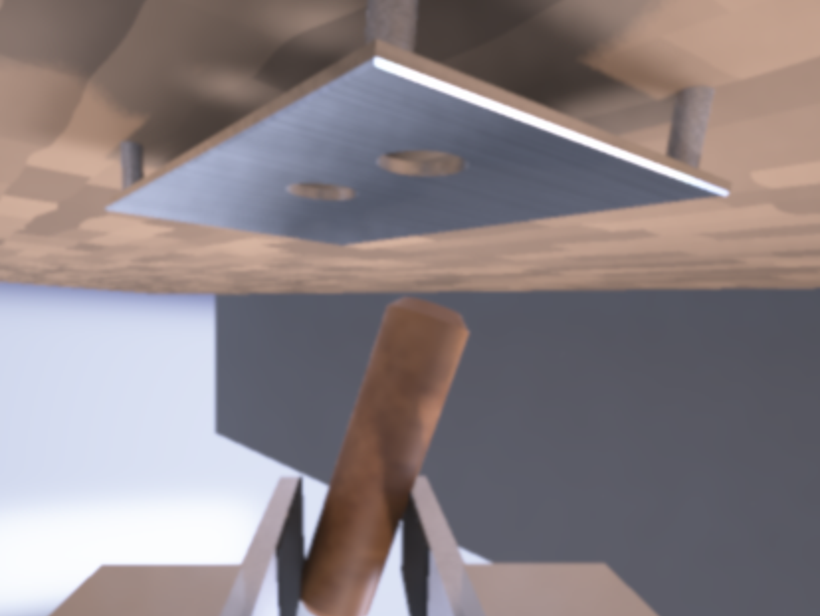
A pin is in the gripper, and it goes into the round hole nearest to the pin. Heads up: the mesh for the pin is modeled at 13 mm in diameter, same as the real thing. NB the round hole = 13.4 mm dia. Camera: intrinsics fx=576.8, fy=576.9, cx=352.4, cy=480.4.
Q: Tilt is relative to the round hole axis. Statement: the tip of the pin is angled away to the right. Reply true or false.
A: true
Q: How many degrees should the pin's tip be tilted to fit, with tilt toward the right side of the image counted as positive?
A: -14°
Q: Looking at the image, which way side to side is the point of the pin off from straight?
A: Right
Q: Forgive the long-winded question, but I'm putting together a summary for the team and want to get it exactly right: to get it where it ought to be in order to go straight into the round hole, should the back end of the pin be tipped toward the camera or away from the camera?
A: Away
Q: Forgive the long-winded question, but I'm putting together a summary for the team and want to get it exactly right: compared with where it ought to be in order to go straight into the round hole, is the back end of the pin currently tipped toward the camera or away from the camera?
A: Toward
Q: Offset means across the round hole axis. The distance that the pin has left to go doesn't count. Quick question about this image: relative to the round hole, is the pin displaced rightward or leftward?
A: It's displaced rightward.
